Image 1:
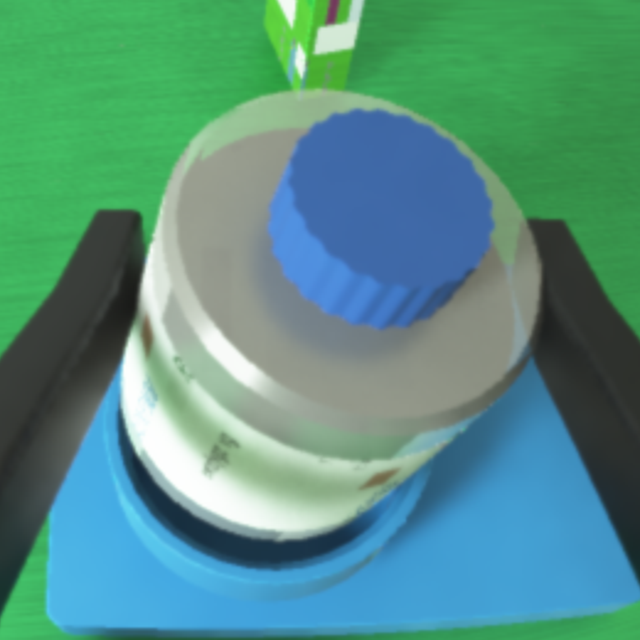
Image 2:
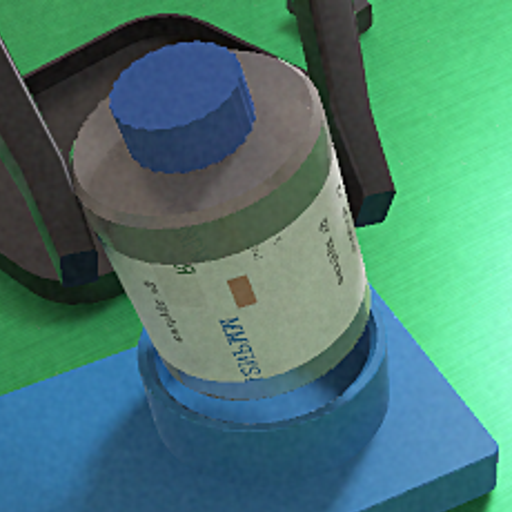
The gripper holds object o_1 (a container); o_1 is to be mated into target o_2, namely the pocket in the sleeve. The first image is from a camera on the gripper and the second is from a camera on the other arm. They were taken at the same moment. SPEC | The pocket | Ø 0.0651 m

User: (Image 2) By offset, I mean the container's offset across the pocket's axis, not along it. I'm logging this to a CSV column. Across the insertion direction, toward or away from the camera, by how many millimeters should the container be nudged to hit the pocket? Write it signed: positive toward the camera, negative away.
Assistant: -1.2
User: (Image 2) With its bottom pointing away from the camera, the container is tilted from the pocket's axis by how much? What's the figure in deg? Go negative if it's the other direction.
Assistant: +3
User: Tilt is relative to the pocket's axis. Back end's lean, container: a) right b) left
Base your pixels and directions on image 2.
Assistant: b
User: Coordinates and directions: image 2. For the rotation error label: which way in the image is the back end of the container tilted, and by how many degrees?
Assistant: Left, 9°
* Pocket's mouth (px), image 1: (271, 419)
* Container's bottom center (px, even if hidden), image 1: (269, 397)
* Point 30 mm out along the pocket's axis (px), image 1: (284, 363)
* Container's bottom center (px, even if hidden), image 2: (264, 319)
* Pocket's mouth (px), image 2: (262, 339)
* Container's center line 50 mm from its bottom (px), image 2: (210, 179)
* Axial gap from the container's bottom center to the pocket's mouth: 8.5 mm
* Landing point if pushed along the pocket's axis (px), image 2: (268, 341)
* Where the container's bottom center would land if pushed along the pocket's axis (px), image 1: (266, 412)
